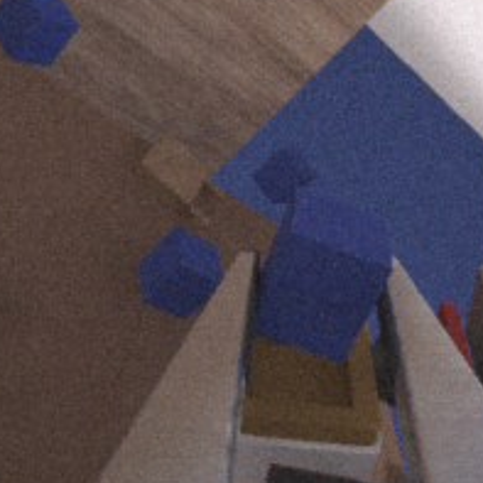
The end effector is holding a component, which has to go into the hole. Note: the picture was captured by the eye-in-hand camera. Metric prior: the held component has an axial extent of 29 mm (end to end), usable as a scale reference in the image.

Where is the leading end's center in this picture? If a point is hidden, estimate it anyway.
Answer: (298,319)
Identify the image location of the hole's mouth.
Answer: (297,366)
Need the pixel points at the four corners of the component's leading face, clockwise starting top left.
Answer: (257,279), (342,308), (342,364), (247,333)
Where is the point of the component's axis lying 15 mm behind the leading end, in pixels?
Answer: (320,272)
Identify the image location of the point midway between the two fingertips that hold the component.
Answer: (316,266)
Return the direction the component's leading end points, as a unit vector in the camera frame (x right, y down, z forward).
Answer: [-0.37, 0.76, 0.54]
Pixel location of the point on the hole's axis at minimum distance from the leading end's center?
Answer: (306,327)
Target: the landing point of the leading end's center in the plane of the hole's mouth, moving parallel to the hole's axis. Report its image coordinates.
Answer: (290,358)
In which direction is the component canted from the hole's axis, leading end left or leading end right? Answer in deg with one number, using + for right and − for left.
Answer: -11
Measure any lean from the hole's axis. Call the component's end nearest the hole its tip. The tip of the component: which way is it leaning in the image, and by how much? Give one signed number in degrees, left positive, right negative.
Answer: 11°
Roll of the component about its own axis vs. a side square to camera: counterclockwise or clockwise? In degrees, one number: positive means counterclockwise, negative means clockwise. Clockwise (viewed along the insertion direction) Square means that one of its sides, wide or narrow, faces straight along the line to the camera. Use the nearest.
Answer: +12
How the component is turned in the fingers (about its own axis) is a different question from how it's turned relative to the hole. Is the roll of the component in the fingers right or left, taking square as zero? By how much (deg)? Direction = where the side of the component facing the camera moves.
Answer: 2° left
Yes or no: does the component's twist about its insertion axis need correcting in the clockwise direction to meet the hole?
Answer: No
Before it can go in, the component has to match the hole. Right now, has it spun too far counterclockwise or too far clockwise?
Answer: clockwise
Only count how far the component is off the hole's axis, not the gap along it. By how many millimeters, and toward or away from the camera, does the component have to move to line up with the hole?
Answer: 2.3 mm toward the camera.
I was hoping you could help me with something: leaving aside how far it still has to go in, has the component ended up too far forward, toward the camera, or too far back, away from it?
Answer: back
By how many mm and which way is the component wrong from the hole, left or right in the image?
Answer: 2.3 mm left
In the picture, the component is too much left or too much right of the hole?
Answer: Too much left
